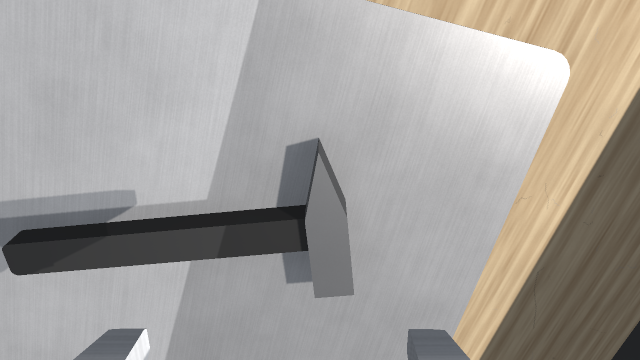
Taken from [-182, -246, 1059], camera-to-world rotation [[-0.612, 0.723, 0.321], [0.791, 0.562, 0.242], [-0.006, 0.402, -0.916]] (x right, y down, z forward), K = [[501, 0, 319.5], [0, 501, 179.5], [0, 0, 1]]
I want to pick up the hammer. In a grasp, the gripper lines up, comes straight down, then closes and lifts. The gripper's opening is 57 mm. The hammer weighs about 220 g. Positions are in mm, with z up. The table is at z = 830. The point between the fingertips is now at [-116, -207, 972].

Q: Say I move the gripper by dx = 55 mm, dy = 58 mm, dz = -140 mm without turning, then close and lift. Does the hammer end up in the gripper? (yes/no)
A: yes
